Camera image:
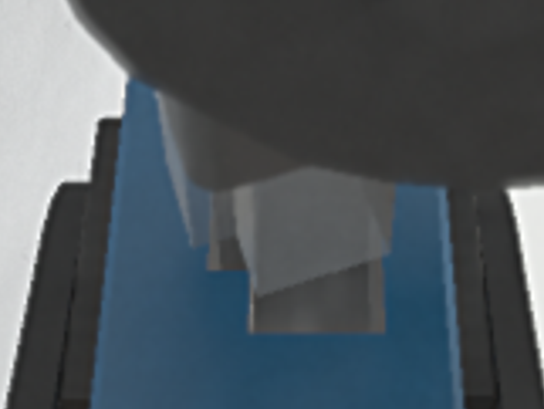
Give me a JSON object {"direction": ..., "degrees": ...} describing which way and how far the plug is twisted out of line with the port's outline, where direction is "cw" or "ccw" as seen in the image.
{"direction": "ccw", "degrees": 19}
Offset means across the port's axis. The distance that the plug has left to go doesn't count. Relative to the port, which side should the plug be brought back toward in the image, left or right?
Right
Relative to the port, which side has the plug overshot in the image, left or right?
Left
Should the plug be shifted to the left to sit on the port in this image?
No
